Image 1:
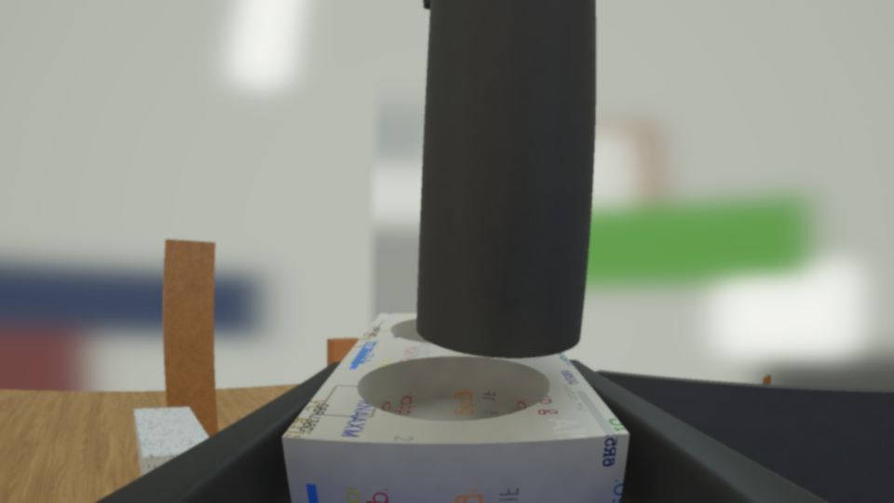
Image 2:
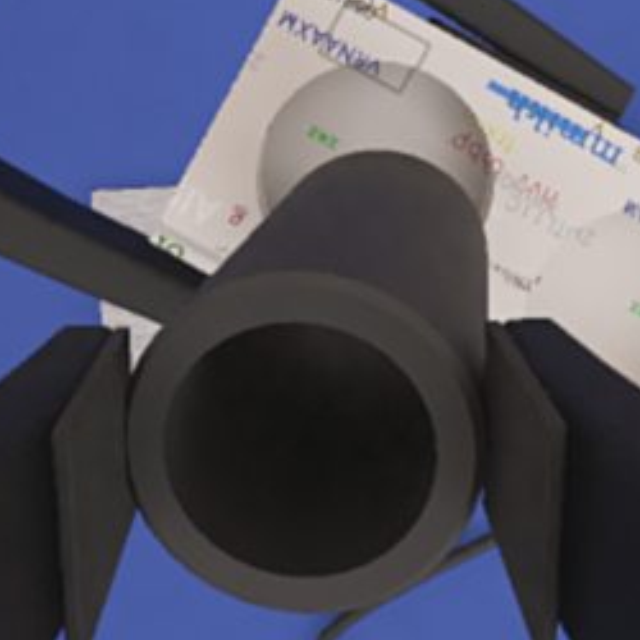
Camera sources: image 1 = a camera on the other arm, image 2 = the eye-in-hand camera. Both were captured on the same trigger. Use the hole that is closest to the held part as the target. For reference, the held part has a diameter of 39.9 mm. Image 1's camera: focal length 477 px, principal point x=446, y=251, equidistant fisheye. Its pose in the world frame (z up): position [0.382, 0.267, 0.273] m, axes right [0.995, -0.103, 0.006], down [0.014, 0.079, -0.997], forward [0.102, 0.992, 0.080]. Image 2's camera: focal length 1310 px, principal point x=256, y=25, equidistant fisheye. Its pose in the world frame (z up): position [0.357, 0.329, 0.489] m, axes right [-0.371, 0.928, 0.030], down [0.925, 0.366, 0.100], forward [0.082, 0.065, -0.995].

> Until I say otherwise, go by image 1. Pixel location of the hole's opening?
x=453, y=382
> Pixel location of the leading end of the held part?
x=498, y=329
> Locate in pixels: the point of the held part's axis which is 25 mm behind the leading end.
x=505, y=226
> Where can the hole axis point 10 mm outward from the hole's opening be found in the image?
x=453, y=341
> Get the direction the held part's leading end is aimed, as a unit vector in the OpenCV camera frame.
[-0.04, 0.99, 0.13]
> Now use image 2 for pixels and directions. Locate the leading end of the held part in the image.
x=377, y=258
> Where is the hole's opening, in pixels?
x=375, y=180
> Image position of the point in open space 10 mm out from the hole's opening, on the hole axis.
x=375, y=187
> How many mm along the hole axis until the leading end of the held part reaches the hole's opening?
11.0 mm
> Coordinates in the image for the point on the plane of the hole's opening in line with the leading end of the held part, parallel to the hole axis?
x=377, y=247
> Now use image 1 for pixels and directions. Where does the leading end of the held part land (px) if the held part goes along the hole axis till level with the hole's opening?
x=498, y=372
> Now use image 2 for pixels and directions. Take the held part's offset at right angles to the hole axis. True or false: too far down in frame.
True
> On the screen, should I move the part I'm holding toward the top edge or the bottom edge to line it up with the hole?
top
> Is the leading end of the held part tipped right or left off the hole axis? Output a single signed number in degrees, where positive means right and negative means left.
+5
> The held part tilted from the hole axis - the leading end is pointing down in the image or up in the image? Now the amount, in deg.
1° up
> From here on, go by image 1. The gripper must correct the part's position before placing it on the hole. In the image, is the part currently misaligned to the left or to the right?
To the right
